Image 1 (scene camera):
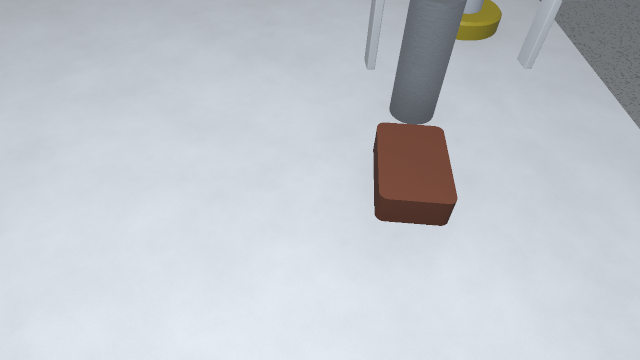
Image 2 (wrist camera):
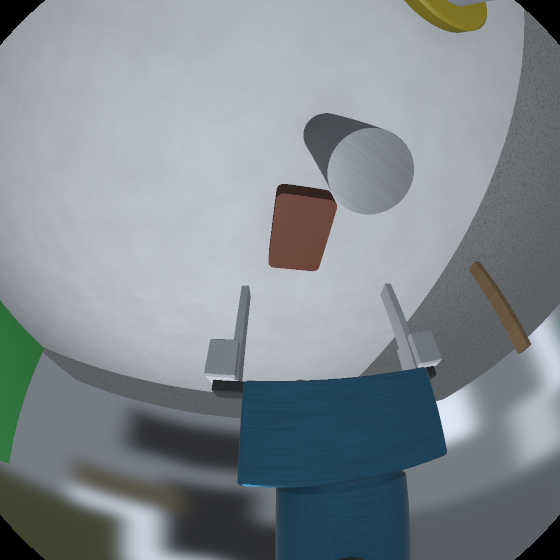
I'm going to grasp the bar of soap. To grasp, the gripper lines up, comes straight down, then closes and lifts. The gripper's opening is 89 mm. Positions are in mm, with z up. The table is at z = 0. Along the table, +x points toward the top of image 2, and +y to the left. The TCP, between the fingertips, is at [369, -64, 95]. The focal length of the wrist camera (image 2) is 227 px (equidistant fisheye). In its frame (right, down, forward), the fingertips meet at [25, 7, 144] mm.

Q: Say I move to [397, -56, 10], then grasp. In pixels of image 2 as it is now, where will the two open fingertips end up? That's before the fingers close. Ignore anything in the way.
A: [248, 196] and [350, 196]

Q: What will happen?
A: It's held firmly, and lifts cleanly.

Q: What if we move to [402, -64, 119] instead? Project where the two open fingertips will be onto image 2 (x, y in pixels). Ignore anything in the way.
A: [238, 280] and [415, 278]

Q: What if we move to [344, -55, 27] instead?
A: [249, 256] and [343, 255]
